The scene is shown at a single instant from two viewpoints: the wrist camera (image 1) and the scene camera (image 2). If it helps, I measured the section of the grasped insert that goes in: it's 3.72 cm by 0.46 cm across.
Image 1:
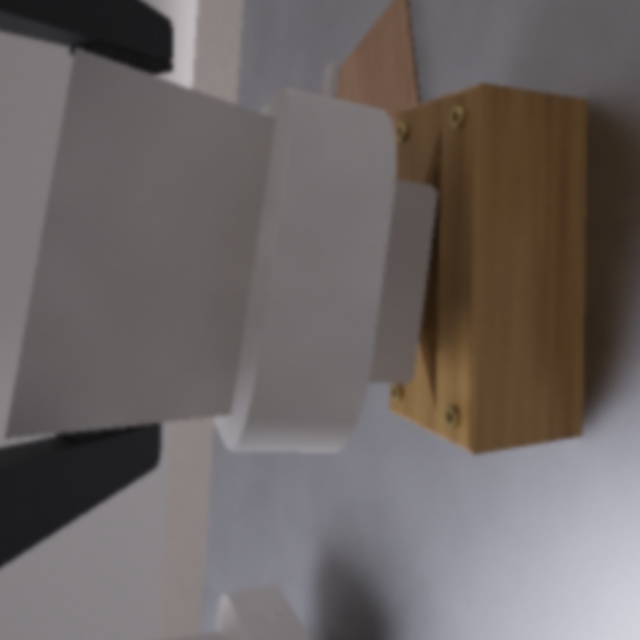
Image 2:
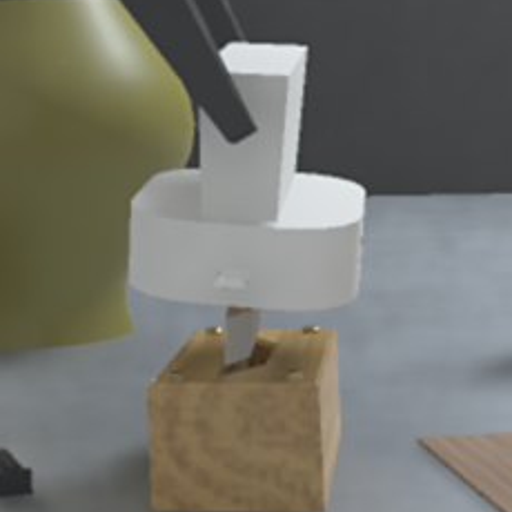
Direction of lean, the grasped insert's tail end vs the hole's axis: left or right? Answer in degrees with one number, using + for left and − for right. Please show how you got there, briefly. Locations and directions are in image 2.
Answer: Tip at (244, 341)
50 mm back along its center line: (254, 114)
If it were straight, that would be at (234, 112)
The difference has a component of 20.4 px right
At about 4.67 px/mm, that's 20.4 / 4.67 = 4.4 mm
Its tail end leans asin(4.4 / 50) = 5° that way, so its tip points left
Final answer: -5
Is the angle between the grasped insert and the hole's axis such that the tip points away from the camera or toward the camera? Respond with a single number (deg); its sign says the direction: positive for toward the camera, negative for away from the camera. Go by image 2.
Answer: -8
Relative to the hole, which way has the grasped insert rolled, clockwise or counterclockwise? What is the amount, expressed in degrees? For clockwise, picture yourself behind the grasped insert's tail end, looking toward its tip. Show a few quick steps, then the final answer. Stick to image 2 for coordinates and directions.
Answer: Across its tip, its midline runs from (234, 340) to (254, 342)
Matched to the hole, that would run from (234, 340) to (254, 342)
So it's rolled about 0°
Final answer: 0 deg
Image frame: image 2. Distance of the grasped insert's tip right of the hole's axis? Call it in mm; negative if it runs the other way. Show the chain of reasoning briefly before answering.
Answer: Tip at (244, 341), hole at (251, 353)
Gap along the axis ≈ 2.1 mm
Pushed straight in, it lands at (245, 350)
Its miss has a component of 6.2 px left
Scale that way ≈ 4.63 px/mm
Offset = 6.2 / 4.63 = 1.3 mm
Final answer: -1.3
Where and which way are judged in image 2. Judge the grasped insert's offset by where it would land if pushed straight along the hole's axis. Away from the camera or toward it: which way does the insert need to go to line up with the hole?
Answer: toward
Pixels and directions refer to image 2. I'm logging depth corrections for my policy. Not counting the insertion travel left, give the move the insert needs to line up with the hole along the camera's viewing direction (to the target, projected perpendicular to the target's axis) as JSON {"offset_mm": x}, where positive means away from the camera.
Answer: {"offset_mm": -3.6}
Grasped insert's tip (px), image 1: (421, 283)
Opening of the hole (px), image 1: (427, 265)
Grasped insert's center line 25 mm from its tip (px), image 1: (290, 267)
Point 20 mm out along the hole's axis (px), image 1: (328, 266)
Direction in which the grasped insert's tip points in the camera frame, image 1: [0.90, 0.15, 0.42]
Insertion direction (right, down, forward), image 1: [0.86, 0.03, 0.51]
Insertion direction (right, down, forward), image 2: [0.05, 1.00, 0.01]
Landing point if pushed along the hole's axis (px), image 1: (431, 283)
